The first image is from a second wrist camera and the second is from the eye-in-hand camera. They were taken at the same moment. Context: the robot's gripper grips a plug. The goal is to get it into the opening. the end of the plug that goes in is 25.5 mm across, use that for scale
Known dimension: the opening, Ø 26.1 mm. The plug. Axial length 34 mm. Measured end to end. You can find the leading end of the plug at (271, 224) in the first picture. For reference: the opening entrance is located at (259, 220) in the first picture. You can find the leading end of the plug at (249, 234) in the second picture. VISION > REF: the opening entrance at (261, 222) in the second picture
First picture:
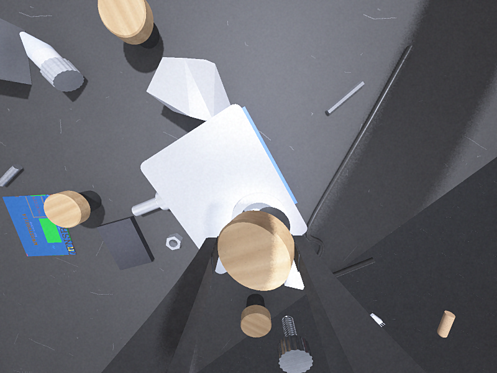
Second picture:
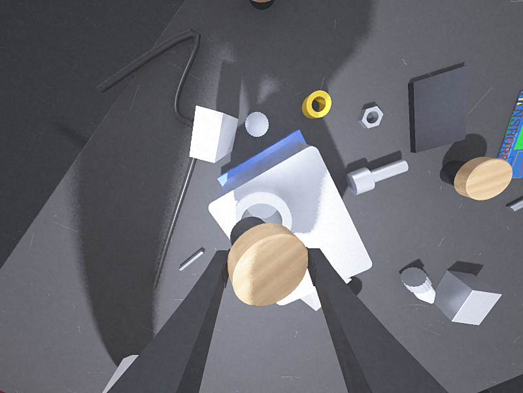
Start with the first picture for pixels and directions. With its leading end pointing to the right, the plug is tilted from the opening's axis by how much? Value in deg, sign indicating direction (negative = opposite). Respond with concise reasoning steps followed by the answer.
Leading end at (271, 224)
30 mm back along its center line: (253, 251)
If it were straight, that would be at (278, 254)
The difference has a component of 24.6 px to the left
At about 2.18 px/mm, that's 24.6 / 2.18 = 11.3 mm
Its back end leans asin(11.3 / 30) = 22° that way, so its leading end points to the right
So: 22
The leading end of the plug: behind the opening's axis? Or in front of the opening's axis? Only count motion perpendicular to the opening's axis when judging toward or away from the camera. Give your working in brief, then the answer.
The first picture: leading end at (271, 224), opening at (259, 220)
The second picture: leading end at (249, 234), opening at (261, 222)
Let g be the gap along the axis, d the offset away from the first picture's camera, and s the offset to the right in the first picture
s ≈ 7.4 mm
In the first picture it looks 2.7 mm out along the axis: 0.43 g + 0.9 d - 0.06 s = 2.7
In the second picture it looks 7.1 mm out along the axis: 0.46 g - 0.87 d + 0.17 s = 7.1
Solving: g = 10.1 mm, d = -1.4 mm
So: in front
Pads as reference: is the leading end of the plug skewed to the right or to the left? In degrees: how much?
22° right
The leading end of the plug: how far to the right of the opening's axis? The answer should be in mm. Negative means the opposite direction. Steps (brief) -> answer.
Leading end at (271, 224), opening at (259, 220)
Gap along the axis ≈ 10.1 mm
Pushed straight in, it lands at (270, 217)
Its miss has a component of 11.2 px to the right
Scale that way ≈ 1.5 px/mm
Offset = 11.2 / 1.5 = 7.5 mm
So: 7.5
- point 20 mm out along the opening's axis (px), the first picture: (260, 236)
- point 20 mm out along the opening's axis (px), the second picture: (261, 240)
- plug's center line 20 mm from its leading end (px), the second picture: (261, 254)
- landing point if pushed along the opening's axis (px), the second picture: (250, 226)
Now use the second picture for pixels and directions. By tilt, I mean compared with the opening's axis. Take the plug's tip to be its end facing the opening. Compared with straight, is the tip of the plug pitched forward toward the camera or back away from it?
The tip is pitched back away from the camera.
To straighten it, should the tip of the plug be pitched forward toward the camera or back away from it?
The tip should be pitched forward toward the camera.
